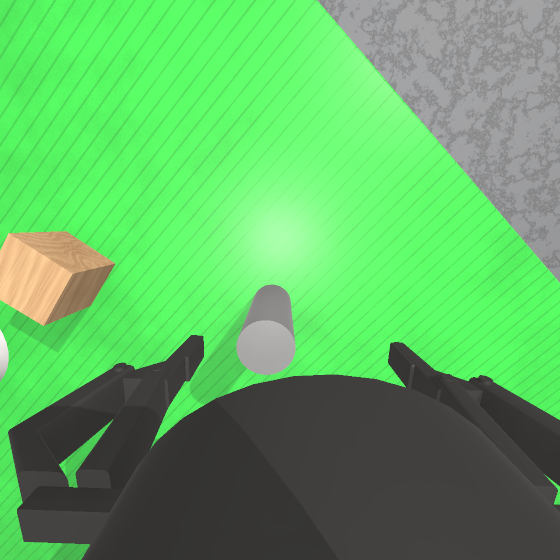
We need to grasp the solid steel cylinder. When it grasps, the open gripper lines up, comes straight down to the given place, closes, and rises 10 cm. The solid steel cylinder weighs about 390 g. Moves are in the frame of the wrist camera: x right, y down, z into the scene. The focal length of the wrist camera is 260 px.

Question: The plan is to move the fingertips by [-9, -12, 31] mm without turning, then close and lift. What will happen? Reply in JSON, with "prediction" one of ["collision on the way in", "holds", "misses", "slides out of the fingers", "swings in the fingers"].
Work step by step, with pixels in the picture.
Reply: Open fingertips: [203, 315] and [354, 320]
Their height above the table: 29 mm
Way in: clear.
The fingers overlap it by 46 mm from their tips.
Width at the pads: 28 mm
Once gripped, the pads press on it head-on.
Weight: about 390 g
Center of mass: [269, 320], 1 mm horizontally from the middle of where it's gripped
The pads can hold that.
Answer: {"prediction": "holds"}

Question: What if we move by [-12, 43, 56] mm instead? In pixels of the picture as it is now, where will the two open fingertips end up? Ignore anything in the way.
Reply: [209, 383] and [341, 388]

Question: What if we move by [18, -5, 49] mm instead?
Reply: [248, 322] and [385, 327]
